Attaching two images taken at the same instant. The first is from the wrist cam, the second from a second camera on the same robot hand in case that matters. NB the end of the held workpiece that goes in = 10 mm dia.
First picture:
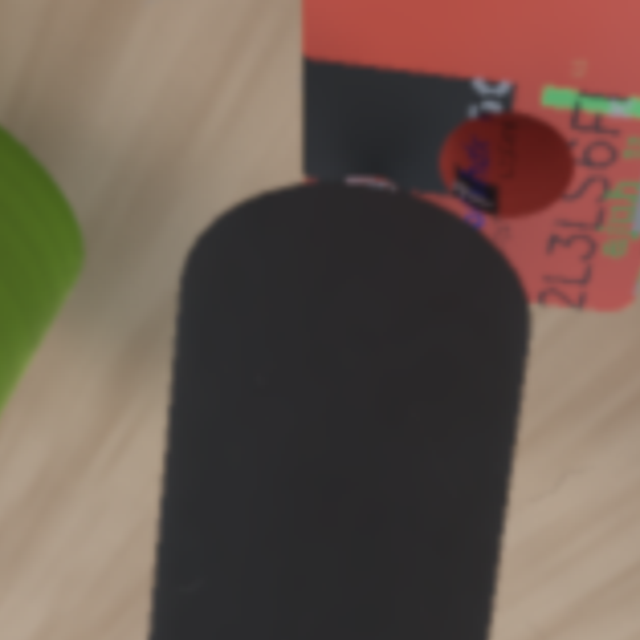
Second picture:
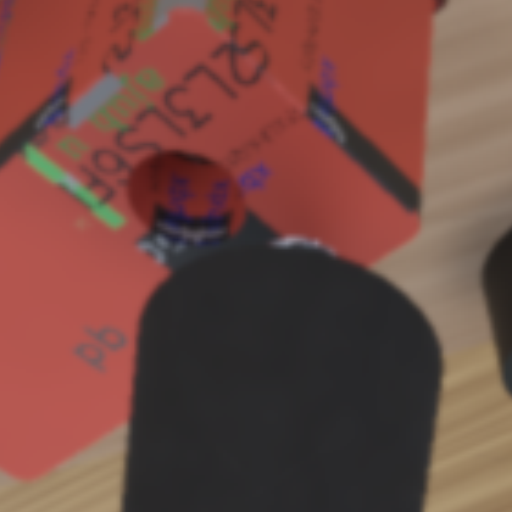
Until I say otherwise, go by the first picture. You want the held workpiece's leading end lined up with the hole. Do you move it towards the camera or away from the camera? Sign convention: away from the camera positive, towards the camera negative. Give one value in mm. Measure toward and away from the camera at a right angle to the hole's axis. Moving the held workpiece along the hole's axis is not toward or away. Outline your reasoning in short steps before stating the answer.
The first picture: tip at (368, 219), hole at (507, 166)
The second picture: tip at (301, 273), hole at (186, 199)
Let g be the gap along the axis, d the offset away from the first picture's camera, and s the offset to the right in the first picture
s ≈ -11.5 mm
In the first picture it looks 5.0 mm out along the axis: 0.66 g + 0.75 d + 0.05 s = 5.0
In the second picture it looks 4.0 mm out along the axis: 0.68 g - 0.62 d - 0.39 s = 4.0
Solving: g = 3.4 mm, d = 4.5 mm
So: -4.5
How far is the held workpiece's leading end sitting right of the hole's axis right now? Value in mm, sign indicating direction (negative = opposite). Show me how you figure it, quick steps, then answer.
Tip at (368, 219), hole at (507, 166)
Gap along the axis ≈ 3.3 mm
Pushed straight in, it lands at (371, 192)
Its miss has a component of 133.9 px left
Scale that way ≈ 11.61 px/mm
Offset = 133.9 / 11.61 = 11.5 mm
So: -11.5
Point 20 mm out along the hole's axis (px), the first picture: (497, 343)
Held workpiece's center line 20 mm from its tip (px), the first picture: (347, 398)
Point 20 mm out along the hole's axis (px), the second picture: (158, 358)
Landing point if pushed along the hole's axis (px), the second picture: (304, 249)
